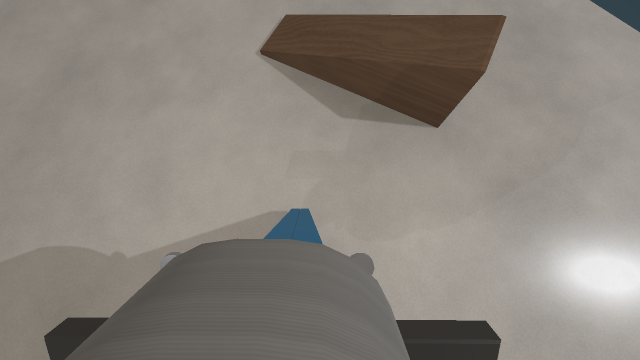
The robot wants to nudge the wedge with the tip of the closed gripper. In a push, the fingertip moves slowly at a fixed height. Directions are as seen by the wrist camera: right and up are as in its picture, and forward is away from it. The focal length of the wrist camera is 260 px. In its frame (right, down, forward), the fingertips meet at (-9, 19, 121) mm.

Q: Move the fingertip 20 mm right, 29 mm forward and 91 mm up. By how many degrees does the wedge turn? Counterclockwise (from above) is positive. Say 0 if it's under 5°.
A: -22

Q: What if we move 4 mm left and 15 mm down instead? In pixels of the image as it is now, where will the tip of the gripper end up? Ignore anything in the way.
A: (291, 252)

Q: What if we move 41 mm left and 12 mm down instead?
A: (211, 246)

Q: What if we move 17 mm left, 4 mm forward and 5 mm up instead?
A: (265, 209)

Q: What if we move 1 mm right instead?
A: (303, 220)
